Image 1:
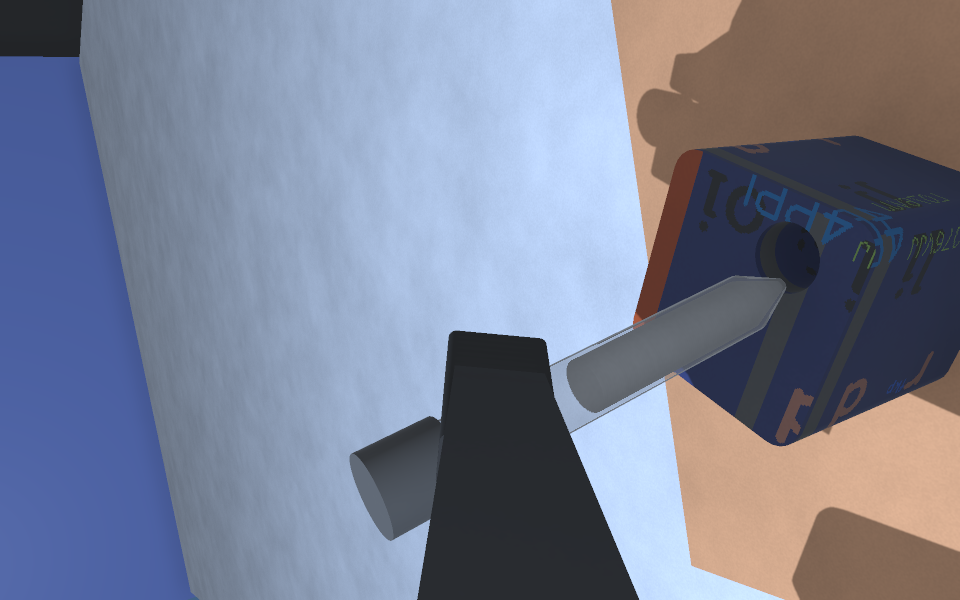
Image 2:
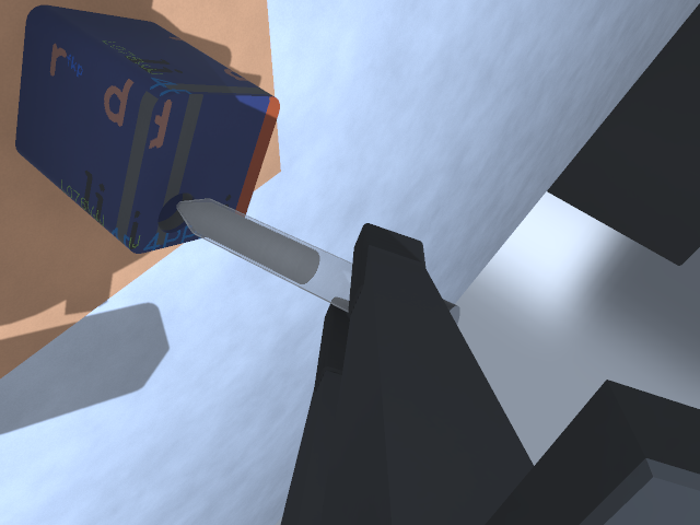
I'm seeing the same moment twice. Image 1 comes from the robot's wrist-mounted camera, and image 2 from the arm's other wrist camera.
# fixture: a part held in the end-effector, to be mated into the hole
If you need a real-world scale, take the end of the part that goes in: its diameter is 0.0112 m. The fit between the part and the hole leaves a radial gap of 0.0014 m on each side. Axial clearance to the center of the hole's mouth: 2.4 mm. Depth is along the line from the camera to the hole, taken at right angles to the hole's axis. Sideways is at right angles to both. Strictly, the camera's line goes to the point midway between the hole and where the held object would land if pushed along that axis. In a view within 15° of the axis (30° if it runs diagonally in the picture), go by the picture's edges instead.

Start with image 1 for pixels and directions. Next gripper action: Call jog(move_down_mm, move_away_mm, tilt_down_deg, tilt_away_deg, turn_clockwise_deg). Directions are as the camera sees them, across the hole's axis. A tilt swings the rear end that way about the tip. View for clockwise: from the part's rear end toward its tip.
jog(-4.8, -1.0, -10, -7, 0)
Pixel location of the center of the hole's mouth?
(786,257)
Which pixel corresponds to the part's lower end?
(780,285)
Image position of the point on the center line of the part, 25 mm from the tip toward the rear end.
(686,333)
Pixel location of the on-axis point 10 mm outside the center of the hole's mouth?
(752,265)
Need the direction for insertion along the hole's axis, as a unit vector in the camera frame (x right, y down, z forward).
[0.84, -0.16, 0.52]
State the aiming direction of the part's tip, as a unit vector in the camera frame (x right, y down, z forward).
[0.84, -0.35, 0.42]
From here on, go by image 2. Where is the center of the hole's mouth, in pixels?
(177,213)
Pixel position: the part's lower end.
(180,205)
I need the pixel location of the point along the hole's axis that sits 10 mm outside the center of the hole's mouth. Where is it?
(199,230)
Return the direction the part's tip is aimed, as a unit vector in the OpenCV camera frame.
[-0.81, -0.37, 0.46]
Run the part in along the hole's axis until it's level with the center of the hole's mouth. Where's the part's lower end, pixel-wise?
(175,201)
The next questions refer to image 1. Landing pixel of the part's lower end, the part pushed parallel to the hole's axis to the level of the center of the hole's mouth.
(787,283)
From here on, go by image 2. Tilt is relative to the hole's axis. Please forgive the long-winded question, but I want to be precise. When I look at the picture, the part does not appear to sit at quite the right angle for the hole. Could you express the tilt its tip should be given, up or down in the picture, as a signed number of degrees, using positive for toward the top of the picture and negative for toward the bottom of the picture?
+9°
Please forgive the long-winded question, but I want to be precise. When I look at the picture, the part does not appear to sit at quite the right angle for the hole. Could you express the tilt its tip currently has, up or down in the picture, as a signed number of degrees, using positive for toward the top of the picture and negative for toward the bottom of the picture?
-9°
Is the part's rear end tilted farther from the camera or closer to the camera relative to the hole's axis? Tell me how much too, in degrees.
8° closer
